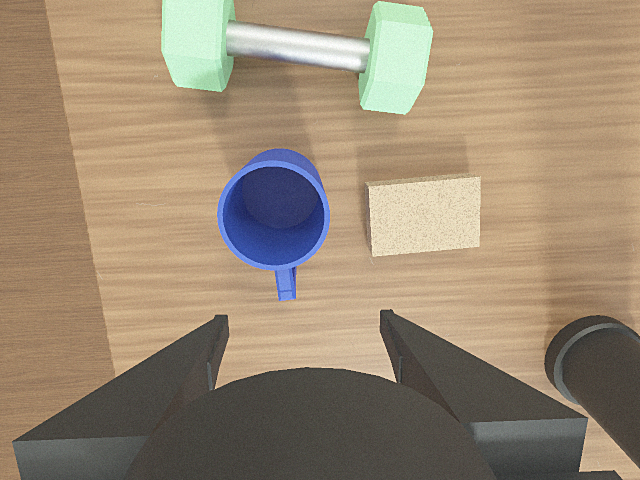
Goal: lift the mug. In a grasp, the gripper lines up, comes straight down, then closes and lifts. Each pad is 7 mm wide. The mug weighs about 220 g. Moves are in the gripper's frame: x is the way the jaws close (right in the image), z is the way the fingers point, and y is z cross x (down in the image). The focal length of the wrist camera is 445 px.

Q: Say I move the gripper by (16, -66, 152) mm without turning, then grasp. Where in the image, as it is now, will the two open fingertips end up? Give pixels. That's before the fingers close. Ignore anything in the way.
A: (279, 134) and (366, 132)

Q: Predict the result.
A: The fingers miss it, and close on air.

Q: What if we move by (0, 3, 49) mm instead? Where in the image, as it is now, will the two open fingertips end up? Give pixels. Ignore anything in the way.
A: (244, 286) and (362, 283)

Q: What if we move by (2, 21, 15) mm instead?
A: (241, 353) and (376, 348)

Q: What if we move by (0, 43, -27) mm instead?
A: (225, 469) and (389, 461)

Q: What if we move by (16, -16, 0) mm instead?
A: (269, 286) and (422, 282)
